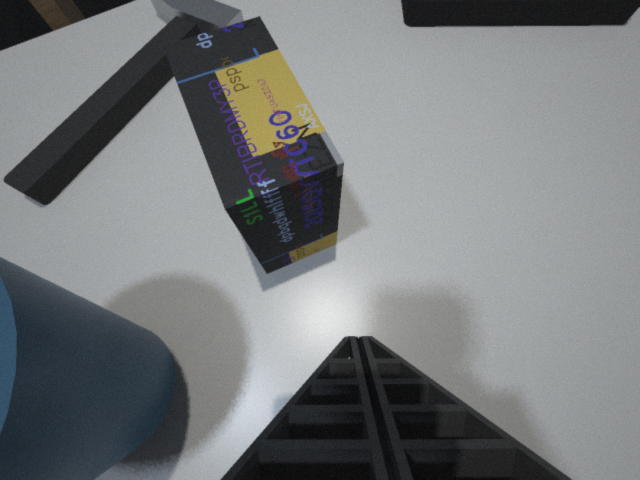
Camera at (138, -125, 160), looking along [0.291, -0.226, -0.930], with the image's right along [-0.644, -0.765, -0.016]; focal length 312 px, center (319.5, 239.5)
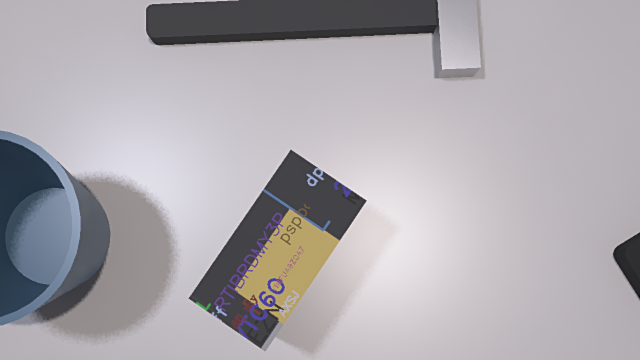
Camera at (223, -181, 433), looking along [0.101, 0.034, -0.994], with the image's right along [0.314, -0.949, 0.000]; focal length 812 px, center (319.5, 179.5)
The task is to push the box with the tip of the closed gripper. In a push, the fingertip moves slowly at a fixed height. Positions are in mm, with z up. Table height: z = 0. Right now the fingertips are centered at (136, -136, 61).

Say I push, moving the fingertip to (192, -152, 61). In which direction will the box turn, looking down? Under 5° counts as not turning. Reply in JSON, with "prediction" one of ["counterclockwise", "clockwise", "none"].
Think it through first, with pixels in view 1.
The push goes from (358, 345) to (284, 192).
In view 1, it goes mostly up.
The center of mass is at (263, 161). Projected to the push's height, it's at (253, 126).
The push's line passes through the center of mass.
Pushing up, through the center of mass, slides it with almost no turn.
Answer: {"prediction": "none"}

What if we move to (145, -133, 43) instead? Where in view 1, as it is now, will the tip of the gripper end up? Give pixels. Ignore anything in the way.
(330, 332)

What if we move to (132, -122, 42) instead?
(331, 384)
